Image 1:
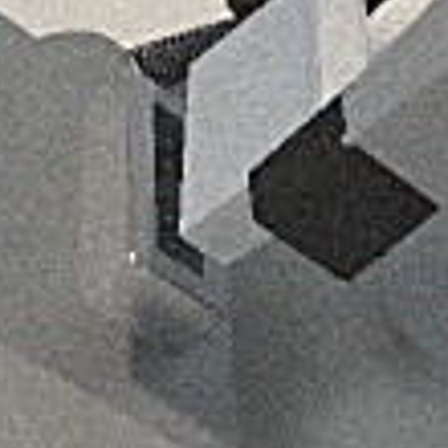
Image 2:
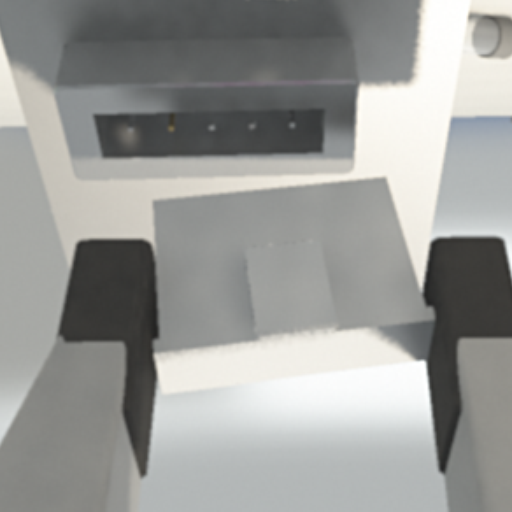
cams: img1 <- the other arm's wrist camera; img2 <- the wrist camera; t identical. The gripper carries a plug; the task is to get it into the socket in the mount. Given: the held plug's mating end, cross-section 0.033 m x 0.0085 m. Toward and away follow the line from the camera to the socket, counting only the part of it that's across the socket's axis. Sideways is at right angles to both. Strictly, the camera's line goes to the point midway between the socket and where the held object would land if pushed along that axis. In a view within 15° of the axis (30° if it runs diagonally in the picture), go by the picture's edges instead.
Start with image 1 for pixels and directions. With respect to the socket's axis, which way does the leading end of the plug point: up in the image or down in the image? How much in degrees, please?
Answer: up, 3°
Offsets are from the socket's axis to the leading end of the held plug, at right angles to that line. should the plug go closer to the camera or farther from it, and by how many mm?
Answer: farther from the camera, 9.8 mm
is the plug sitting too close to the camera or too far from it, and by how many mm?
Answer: too close to the camera, 9.8 mm
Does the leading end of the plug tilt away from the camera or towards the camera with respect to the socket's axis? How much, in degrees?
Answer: away, 5°
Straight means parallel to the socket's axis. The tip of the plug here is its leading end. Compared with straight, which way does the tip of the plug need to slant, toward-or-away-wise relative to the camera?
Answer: Toward the camera
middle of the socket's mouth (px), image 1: (177, 185)
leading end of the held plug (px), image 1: (206, 163)
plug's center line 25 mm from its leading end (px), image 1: (338, 63)
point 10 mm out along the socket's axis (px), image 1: (225, 144)
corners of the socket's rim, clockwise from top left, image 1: (152, 99), (195, 129), (204, 279), (157, 248)
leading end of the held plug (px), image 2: (271, 207)
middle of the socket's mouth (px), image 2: (211, 134)
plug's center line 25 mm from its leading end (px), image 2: (296, 350)
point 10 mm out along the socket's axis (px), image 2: (209, 182)
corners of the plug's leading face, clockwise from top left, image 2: (152, 198), (385, 174), (381, 215), (159, 239)
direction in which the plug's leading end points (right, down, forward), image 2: [-0.15, -0.74, 0.65]
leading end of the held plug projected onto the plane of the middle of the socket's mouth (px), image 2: (270, 156)
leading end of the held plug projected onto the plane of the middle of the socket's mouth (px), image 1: (154, 208)
